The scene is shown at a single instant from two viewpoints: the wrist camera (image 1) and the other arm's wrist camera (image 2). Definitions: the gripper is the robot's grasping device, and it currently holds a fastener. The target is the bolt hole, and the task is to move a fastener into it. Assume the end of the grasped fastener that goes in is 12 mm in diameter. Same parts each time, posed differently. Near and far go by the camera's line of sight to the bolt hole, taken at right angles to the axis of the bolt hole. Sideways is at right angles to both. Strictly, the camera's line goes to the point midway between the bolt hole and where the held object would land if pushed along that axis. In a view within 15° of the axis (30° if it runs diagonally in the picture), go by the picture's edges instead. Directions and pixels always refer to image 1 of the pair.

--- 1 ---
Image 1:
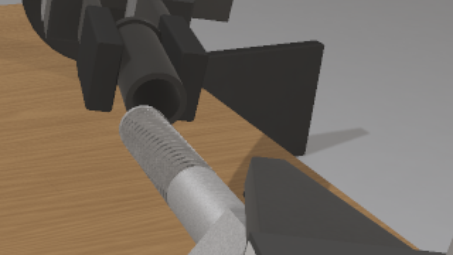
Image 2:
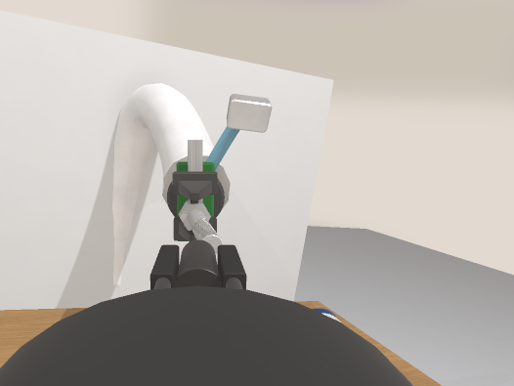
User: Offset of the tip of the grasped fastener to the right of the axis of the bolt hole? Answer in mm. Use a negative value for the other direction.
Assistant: -5.9
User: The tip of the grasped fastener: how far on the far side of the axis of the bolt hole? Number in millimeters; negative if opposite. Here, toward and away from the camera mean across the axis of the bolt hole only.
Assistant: -3.8
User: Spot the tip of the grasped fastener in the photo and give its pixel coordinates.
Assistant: (141,126)
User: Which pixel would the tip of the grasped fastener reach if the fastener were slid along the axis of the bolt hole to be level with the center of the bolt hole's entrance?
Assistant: (130,97)

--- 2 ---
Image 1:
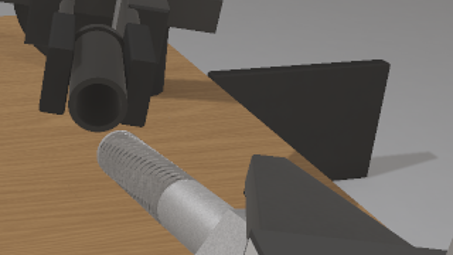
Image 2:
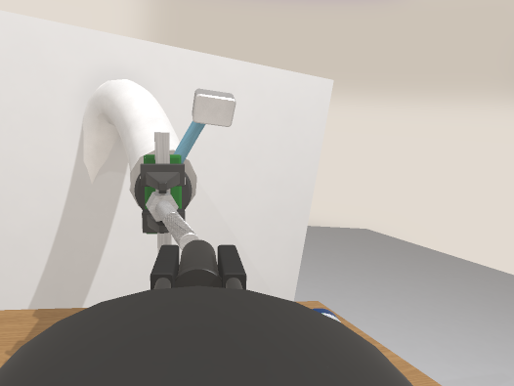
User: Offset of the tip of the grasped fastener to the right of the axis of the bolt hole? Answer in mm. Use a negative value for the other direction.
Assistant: 4.7
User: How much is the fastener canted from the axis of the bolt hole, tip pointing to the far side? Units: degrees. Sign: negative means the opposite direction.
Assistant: 5.9
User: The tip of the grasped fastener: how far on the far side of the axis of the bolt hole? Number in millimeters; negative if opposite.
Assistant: 1.5
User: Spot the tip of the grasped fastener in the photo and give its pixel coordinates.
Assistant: (118,152)
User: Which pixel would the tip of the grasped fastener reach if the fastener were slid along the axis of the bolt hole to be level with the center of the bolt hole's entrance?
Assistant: (115,109)

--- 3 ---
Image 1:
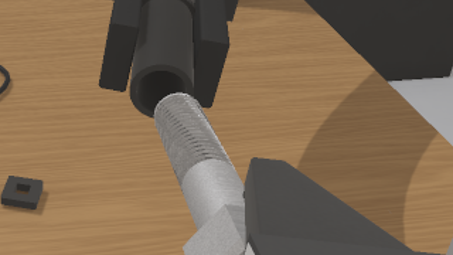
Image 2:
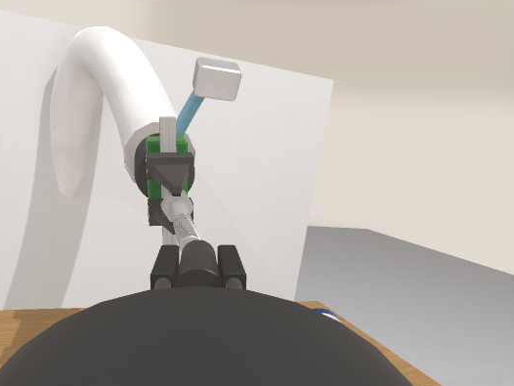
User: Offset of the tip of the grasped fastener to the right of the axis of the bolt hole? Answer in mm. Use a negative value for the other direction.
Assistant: 4.0
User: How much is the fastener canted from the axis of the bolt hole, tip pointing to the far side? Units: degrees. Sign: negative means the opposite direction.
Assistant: 7.8
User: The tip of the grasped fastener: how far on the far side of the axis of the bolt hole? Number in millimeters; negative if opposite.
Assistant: -0.9
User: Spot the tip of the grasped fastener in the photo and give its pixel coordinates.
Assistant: (177,114)
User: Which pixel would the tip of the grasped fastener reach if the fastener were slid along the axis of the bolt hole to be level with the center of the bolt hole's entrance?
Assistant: (177,89)

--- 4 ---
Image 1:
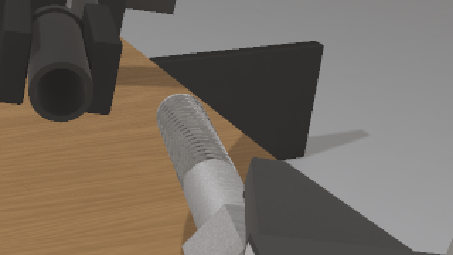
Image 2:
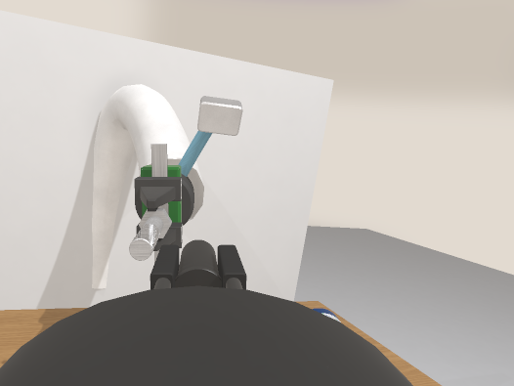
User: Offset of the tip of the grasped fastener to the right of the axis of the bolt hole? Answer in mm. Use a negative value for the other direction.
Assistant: 26.6
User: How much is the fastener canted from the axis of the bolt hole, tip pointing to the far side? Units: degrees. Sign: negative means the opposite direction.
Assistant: 0.0
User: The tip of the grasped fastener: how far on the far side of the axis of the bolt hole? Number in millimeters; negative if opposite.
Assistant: 11.1
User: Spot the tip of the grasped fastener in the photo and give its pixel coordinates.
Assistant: (179,114)
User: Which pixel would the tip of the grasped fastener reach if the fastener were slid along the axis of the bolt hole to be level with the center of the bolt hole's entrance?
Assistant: (173,102)

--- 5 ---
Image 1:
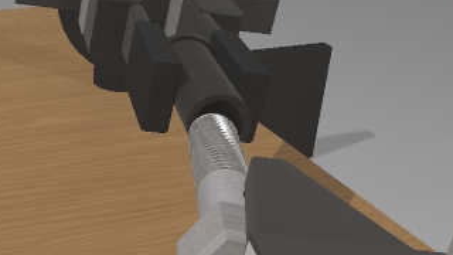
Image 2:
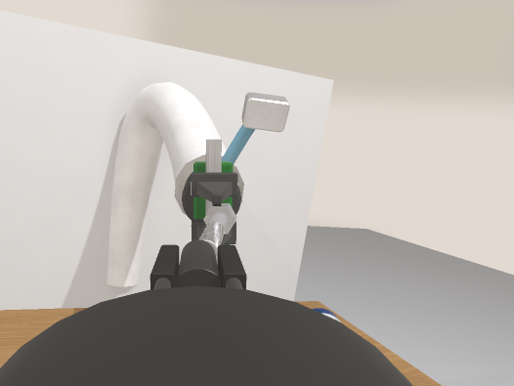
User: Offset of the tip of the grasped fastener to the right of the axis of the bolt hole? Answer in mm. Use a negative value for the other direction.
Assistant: -2.8
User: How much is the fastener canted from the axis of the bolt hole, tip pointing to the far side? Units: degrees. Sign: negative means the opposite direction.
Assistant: 9.1
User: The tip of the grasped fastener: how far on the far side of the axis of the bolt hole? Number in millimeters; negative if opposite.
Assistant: -2.5
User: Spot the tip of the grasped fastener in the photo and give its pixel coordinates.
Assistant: (212,135)
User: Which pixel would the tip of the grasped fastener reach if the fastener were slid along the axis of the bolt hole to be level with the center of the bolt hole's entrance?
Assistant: (204,121)

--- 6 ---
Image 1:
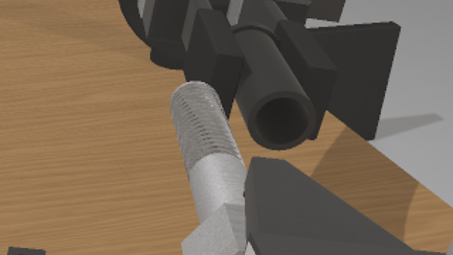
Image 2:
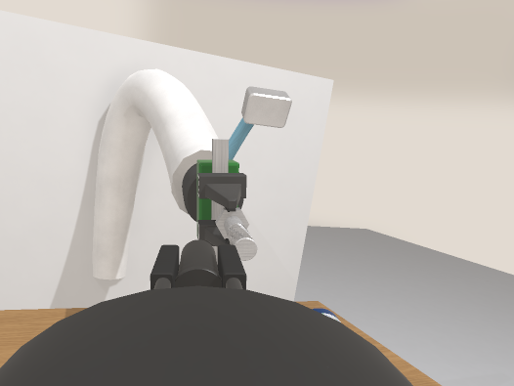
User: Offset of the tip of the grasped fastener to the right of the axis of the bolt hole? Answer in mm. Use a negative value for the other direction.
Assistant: -17.6
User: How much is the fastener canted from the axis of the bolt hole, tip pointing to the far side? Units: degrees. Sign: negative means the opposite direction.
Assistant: -0.7
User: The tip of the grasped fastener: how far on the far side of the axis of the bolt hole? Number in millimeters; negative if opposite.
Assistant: -14.8
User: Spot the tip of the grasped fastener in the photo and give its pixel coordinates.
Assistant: (193,102)
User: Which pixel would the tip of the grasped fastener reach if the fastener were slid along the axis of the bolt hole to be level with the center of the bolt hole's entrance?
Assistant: (192,98)
